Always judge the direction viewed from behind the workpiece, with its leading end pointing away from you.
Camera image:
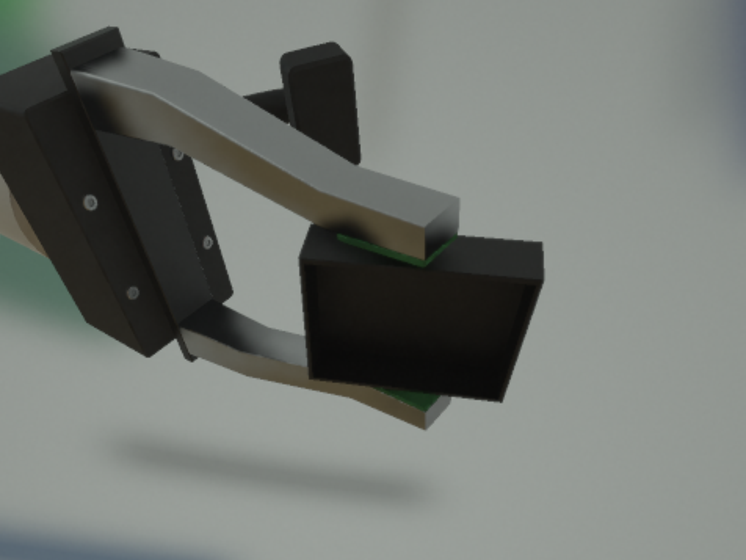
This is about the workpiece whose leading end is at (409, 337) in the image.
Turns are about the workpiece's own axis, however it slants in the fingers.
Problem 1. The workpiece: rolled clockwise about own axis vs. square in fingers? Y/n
No
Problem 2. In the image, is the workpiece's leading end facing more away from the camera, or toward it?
Toward
